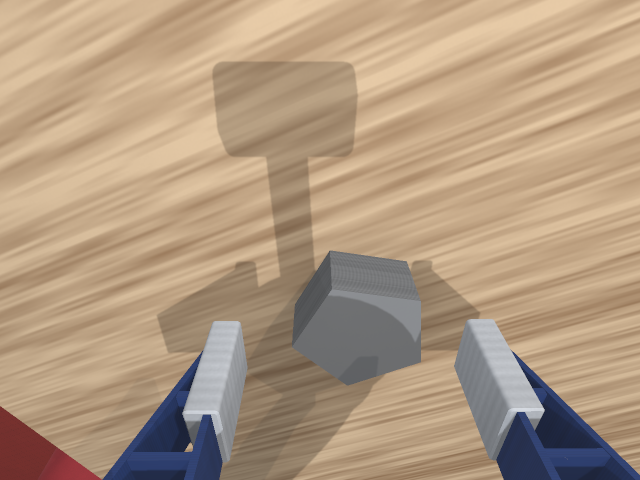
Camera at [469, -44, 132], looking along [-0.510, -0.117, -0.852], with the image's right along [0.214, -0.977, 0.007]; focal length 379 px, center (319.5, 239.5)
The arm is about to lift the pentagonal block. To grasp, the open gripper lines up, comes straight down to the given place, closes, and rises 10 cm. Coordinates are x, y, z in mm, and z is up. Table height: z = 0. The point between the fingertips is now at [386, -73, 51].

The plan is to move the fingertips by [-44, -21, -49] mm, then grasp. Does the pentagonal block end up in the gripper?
No

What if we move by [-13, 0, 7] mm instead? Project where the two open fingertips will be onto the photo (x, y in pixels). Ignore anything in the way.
[235, 394] and [449, 392]

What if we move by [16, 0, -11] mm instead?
[256, 281] and [469, 279]

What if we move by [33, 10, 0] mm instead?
[217, 250] and [472, 249]

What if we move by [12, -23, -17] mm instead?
[327, 291] and [523, 290]

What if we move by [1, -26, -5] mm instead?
[328, 343] and [530, 341]
